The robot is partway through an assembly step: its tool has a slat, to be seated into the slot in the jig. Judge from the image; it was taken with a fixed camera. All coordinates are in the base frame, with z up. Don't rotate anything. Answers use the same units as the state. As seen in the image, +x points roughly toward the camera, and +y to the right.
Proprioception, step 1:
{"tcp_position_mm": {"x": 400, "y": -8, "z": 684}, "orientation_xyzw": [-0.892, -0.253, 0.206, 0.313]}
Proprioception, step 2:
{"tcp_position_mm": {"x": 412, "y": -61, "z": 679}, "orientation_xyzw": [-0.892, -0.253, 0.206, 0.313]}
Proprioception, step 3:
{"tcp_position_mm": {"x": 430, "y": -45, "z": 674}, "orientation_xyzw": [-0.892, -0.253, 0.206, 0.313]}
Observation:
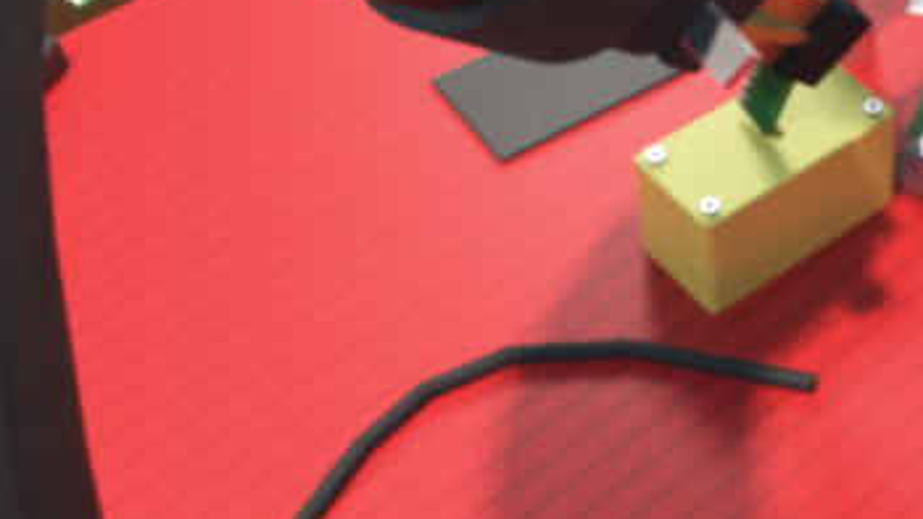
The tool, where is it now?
{"x": 430, "y": -45, "z": 674}

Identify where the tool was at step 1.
{"x": 400, "y": -8, "z": 684}

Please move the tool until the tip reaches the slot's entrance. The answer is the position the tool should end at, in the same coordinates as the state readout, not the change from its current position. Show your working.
Now at {"x": 430, "y": -45, "z": 674}
Move by {"x": 0, "y": 3, "z": -2}
x: 430 + 0 = 430
y: -45 + 3 = -42
z: 674 - 2 = 672
Answer: {"x": 430, "y": -42, "z": 672}
